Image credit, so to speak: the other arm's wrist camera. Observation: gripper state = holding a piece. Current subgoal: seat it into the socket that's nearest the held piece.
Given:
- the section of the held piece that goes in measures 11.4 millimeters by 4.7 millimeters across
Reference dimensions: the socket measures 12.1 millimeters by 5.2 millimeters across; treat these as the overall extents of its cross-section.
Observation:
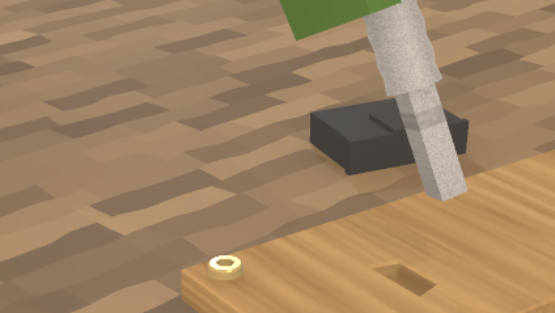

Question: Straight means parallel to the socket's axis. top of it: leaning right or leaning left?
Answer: left
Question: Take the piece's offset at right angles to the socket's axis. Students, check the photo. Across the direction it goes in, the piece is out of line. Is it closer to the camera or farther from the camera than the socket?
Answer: Farther
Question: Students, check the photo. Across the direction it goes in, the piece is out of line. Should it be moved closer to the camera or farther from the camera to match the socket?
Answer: Closer
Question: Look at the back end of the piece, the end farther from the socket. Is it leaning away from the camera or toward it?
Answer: Away
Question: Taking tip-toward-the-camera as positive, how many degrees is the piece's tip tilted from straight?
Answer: 13.9 degrees
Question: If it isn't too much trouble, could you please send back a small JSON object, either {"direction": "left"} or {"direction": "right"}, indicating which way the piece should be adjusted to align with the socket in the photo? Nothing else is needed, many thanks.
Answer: {"direction": "left"}
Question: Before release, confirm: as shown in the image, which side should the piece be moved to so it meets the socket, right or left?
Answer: Left
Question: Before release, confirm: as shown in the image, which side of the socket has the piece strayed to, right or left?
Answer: Right
